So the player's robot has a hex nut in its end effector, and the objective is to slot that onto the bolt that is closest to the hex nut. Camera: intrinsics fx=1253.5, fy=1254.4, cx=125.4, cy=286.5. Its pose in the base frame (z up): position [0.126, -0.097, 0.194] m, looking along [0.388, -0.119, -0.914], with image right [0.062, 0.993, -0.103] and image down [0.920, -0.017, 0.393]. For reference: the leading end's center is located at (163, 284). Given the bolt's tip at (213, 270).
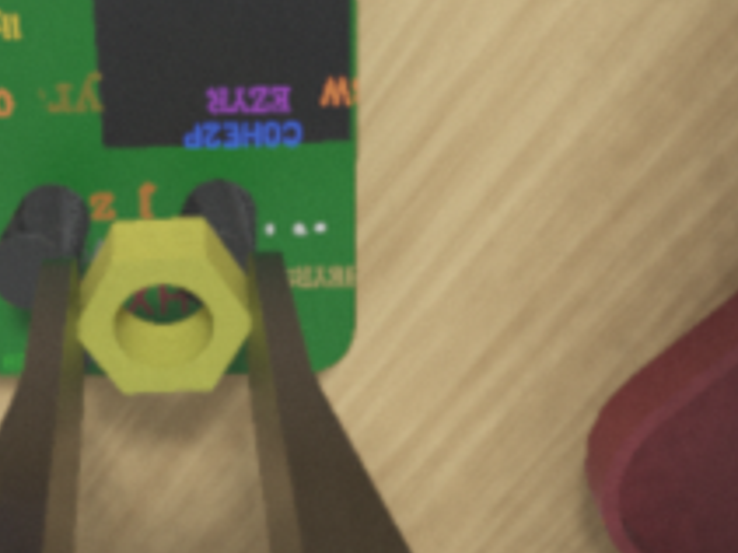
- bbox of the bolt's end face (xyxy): [171, 231, 254, 307]
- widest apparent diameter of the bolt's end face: 84 px
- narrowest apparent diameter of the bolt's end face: 77 px
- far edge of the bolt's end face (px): (207, 307)
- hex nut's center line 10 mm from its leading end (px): (163, 326)
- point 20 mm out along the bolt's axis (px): (206, 332)
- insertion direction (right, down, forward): [0.10, -0.39, 0.91]
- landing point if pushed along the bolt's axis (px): (169, 255)
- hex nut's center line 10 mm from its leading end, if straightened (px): (157, 316)

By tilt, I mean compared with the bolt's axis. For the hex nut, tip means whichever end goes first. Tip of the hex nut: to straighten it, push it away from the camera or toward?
Away

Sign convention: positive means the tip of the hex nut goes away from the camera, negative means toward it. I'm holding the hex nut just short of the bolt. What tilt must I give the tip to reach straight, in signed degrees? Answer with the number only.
7

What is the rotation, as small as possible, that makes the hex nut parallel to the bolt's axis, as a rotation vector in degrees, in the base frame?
[4, -8, 0]

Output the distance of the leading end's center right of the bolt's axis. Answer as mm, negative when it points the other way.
-6.3

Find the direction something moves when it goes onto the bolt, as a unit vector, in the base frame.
[0.00, 0.00, -1.00]

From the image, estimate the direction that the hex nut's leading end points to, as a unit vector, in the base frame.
[-0.13, -0.07, -0.99]

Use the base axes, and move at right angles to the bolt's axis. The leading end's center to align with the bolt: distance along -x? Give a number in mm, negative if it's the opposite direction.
-2.3

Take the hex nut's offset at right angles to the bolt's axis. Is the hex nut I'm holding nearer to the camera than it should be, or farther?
It's nearer than it should be.

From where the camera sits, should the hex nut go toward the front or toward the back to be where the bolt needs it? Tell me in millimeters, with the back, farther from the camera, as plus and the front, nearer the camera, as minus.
+1.2 mm
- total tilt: 9°
